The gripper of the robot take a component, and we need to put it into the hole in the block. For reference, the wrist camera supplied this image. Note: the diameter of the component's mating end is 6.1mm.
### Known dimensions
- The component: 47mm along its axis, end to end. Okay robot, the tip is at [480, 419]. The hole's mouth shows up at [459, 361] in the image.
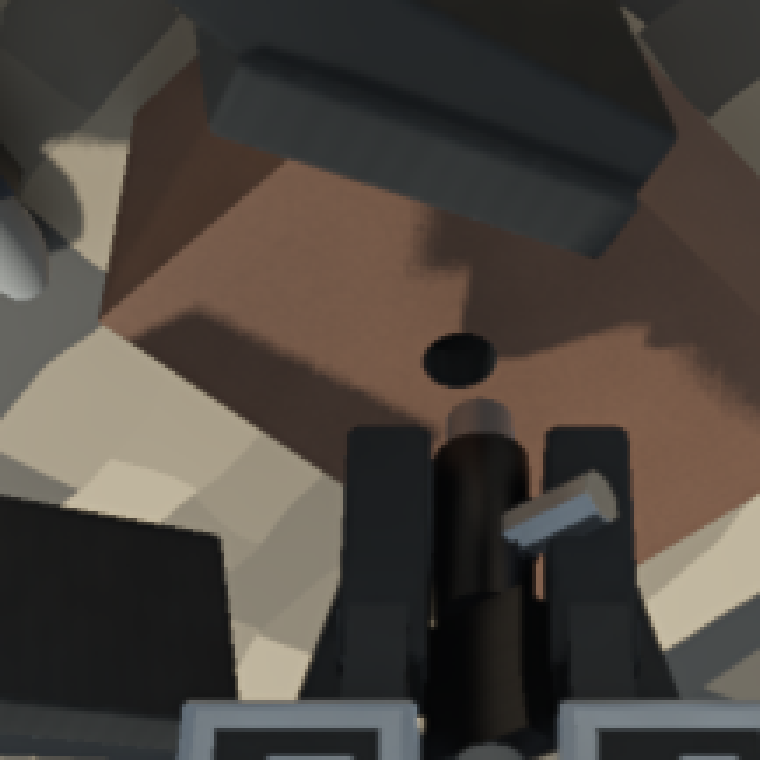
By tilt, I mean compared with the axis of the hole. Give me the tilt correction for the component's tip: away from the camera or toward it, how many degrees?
Away from the camera, 5.1°
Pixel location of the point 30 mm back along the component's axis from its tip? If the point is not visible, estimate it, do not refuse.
[488, 712]
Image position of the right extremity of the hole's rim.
[496, 358]
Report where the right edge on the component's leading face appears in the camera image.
[513, 417]
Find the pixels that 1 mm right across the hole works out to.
10.6
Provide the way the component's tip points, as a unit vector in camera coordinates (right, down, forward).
[-0.02, -0.78, 0.62]
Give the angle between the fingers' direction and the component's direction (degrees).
7.8 deg
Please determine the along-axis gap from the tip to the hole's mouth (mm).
8.3 mm
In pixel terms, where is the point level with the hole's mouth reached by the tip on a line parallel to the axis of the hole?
[474, 357]
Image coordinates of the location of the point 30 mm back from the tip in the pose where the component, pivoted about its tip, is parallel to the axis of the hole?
[503, 692]
